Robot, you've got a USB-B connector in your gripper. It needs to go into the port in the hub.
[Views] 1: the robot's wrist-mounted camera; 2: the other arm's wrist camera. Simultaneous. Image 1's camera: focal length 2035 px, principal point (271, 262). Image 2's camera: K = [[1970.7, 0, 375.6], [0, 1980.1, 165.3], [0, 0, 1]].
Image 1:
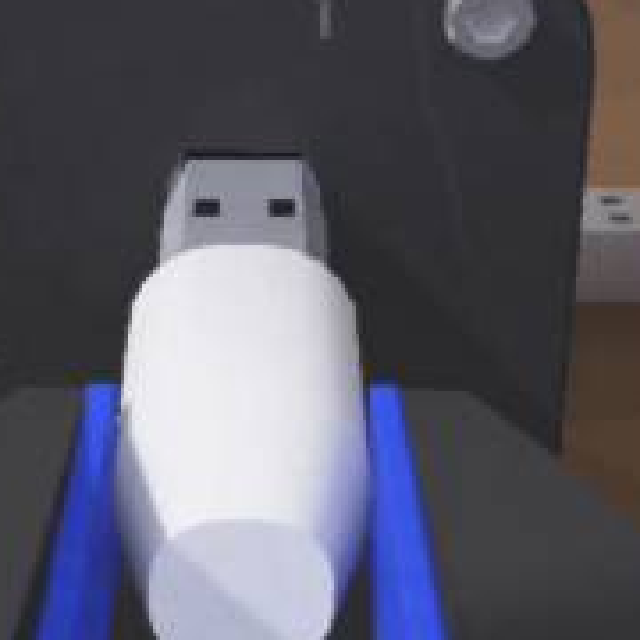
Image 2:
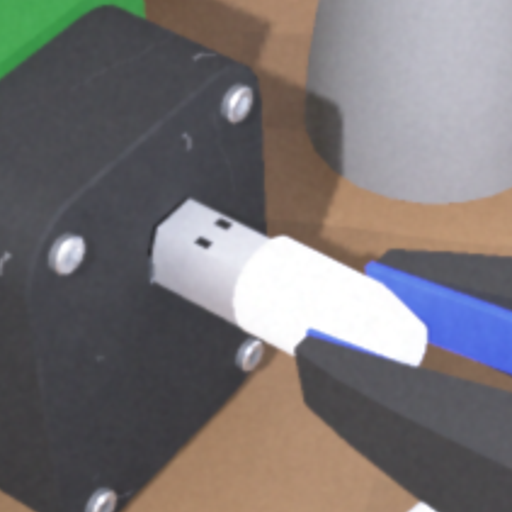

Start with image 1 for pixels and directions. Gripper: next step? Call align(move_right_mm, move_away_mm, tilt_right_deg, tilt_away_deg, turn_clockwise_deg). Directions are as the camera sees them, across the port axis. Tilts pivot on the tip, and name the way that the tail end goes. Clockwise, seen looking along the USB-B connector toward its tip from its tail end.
align(-0.1, 0.0, 0, 0, 0)
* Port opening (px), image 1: (242, 224)
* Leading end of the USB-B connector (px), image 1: (244, 224)
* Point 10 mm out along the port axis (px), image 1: (241, 319)
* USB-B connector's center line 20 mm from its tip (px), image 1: (242, 436)
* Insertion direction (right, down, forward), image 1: [-0.01, -0.46, 0.89]
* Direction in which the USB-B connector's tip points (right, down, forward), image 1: [-0.01, -0.46, 0.89]
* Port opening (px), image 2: (172, 236)
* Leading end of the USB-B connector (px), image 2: (174, 236)
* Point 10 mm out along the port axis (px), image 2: (244, 273)
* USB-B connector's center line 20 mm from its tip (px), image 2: (321, 312)
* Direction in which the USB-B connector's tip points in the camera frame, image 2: [-0.83, -0.39, 0.41]
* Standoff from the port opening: 0 mm
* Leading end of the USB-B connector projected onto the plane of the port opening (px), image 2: (173, 235)
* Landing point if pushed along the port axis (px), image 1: (244, 223)
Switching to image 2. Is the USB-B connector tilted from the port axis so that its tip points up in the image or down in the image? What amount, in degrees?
0.0°
